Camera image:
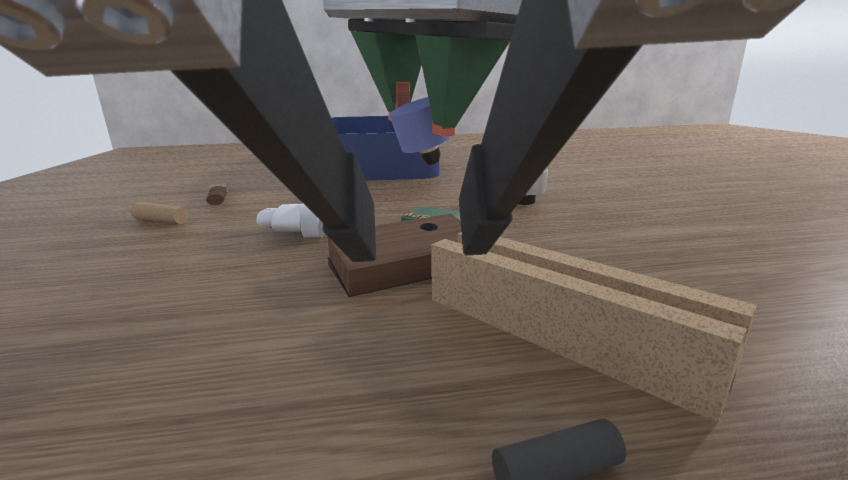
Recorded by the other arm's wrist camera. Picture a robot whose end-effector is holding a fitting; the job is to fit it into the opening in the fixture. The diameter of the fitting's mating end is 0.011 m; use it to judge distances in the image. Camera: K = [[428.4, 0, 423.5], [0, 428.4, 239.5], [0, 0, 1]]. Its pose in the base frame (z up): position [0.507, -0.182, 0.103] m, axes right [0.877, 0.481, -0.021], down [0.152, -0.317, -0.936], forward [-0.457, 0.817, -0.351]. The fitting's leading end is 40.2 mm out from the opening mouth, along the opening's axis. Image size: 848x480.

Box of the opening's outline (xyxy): [419, 223, 438, 230]
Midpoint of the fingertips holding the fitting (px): [419, 127]
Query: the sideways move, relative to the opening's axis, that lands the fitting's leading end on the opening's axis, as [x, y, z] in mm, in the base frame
[-1.6, 0.8, 0.2]
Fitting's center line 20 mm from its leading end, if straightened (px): [434, 125]
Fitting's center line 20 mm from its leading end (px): [422, 127]
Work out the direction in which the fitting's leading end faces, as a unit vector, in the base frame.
[0.19, 0.25, -0.95]
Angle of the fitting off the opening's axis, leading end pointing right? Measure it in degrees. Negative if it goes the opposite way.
20
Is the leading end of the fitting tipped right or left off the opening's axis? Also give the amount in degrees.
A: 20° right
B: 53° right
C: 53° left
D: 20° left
A
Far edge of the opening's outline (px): [429, 223]
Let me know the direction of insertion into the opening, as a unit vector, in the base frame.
[-0.09, 0.07, -0.99]
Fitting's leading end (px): [433, 162]
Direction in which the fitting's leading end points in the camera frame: [0.31, 0.84, 0.45]
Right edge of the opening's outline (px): [438, 227]
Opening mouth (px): [428, 226]
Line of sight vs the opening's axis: 65°
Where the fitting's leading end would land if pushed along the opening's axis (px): [430, 227]
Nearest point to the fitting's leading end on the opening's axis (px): [431, 161]
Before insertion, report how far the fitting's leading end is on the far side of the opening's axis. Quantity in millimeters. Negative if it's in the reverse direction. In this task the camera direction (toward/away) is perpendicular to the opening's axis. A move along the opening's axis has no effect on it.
-1.5
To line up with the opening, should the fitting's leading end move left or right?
Left
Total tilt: 20°
